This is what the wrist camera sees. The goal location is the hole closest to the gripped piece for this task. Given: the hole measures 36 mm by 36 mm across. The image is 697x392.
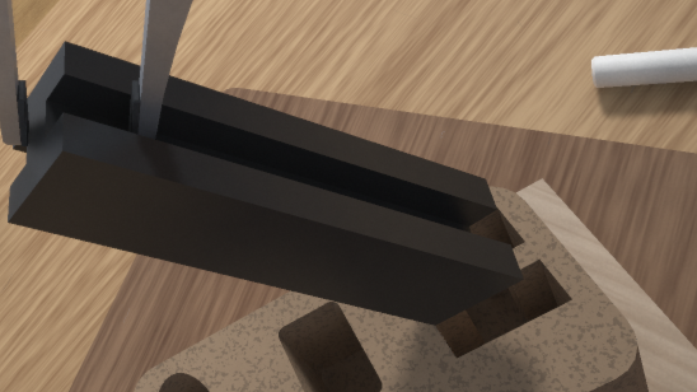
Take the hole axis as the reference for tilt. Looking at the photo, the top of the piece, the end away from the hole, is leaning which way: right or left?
left
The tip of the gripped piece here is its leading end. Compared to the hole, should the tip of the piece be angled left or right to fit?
Left.
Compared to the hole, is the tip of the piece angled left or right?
Right.
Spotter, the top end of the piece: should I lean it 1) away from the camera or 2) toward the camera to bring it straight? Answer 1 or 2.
2
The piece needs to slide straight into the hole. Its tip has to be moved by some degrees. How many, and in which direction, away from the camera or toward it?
5.2 degrees, away from the camera.
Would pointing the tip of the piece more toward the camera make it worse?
Yes
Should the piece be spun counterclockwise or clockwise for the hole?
Counterclockwise
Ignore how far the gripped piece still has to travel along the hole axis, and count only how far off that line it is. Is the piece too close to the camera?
Yes.
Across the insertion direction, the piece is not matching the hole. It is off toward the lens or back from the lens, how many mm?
Toward the lens, 1 mm.
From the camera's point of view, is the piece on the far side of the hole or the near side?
The near side
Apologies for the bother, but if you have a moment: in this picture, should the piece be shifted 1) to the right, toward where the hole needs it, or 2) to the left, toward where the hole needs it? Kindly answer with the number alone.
1
